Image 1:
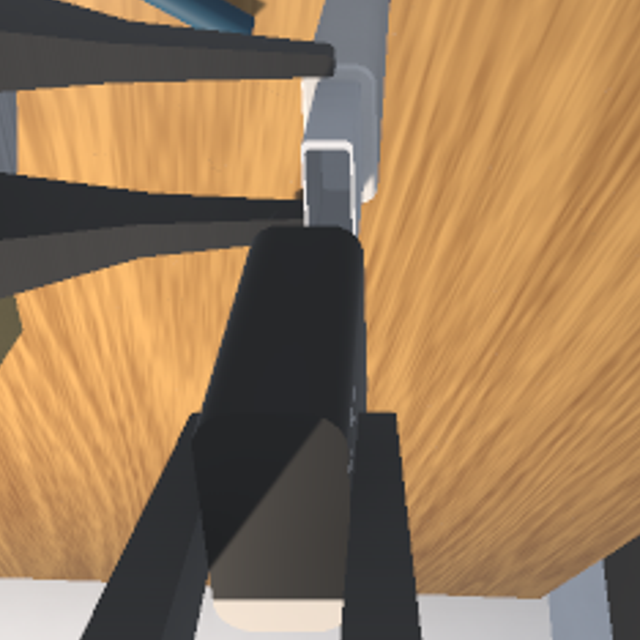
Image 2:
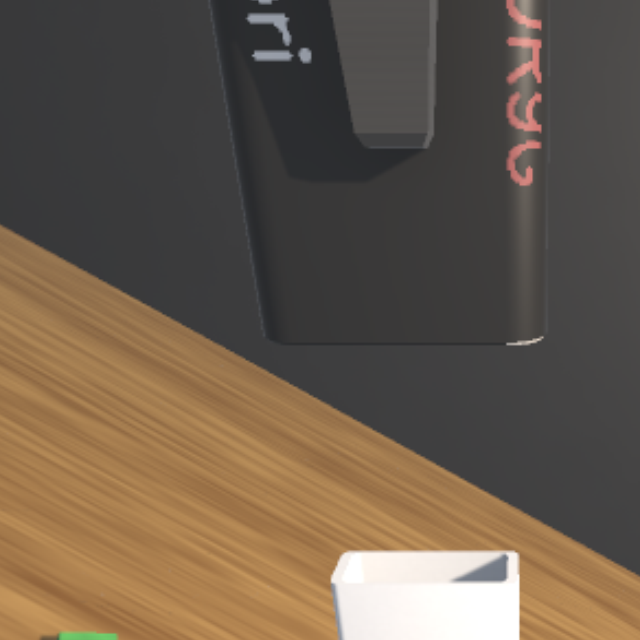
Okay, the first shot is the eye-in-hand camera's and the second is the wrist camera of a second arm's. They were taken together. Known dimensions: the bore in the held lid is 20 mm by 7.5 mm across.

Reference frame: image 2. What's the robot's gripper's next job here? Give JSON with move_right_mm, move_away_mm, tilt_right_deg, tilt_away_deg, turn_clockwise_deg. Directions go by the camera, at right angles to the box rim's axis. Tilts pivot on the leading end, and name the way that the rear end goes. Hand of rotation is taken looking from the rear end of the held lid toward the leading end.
{"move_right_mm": 0.0, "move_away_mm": 0.0, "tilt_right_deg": 0, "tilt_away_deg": 0, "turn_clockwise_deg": 0}

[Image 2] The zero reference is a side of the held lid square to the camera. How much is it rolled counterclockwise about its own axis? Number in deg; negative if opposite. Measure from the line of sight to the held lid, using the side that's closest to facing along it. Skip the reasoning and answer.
-9

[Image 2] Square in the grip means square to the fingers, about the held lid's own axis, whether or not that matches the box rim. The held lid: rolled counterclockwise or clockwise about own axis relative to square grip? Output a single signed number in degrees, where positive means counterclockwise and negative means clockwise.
0

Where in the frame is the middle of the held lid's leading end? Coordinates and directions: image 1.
(310, 321)

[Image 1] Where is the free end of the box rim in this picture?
(329, 206)

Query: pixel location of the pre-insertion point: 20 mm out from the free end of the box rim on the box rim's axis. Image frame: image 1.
(315, 295)

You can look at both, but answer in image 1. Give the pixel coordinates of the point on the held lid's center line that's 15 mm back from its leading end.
(294, 421)

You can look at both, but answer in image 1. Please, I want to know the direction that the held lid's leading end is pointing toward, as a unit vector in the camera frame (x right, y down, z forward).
[0.00, -0.43, 0.90]

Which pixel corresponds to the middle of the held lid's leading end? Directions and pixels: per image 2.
(410, 330)

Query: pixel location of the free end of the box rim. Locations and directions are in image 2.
(427, 567)

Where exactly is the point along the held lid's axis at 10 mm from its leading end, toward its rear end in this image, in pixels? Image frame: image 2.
(401, 210)

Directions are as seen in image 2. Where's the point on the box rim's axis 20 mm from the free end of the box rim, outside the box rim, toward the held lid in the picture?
(414, 382)

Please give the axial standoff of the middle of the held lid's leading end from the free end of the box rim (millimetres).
25 mm

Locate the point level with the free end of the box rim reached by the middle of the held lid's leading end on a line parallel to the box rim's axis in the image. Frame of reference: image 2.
(427, 567)

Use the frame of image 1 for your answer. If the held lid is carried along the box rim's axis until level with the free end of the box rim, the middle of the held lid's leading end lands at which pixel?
(329, 206)
